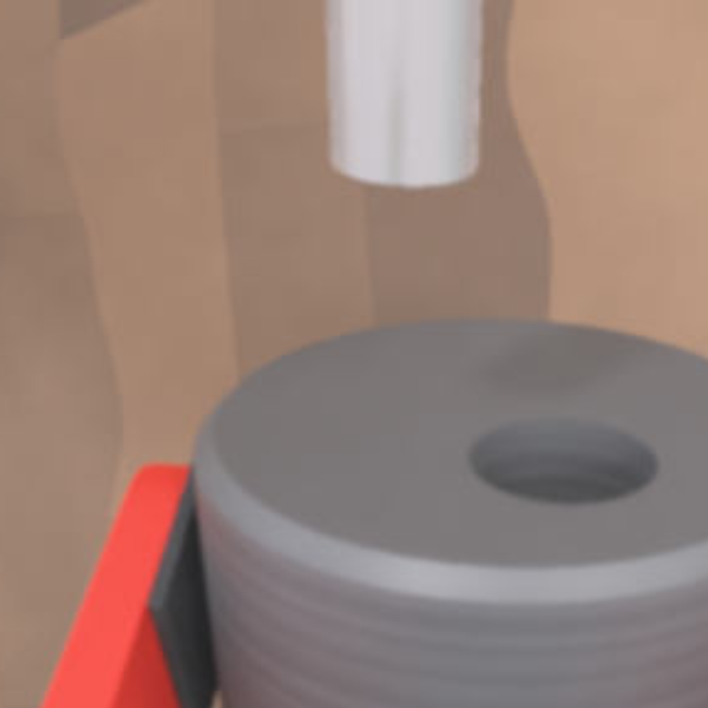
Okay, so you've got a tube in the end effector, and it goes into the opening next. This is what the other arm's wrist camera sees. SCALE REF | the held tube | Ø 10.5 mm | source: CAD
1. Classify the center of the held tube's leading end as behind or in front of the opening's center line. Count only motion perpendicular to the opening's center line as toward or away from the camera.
behind
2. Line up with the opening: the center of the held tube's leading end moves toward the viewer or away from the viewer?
toward
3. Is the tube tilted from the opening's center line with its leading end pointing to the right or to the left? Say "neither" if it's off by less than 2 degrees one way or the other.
neither
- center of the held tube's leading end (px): (404, 163)
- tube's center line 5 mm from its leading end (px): (404, 91)
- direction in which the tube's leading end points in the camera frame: [-0.07, 0.82, 0.57]
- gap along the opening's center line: 23 mm
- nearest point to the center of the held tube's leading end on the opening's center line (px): (579, 177)
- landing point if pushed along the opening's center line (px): (408, 444)
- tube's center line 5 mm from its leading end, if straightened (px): (403, 90)
